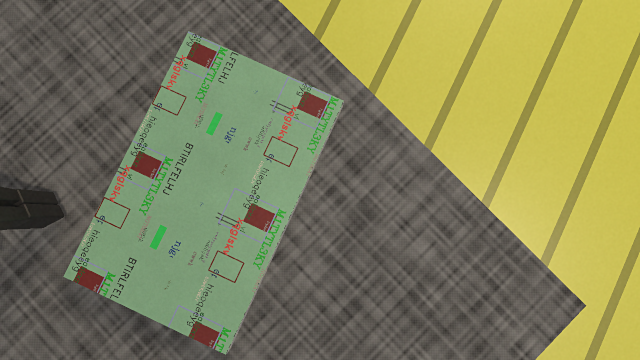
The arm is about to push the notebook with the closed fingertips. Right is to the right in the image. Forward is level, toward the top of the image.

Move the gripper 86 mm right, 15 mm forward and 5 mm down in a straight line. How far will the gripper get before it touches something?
About 21 mm
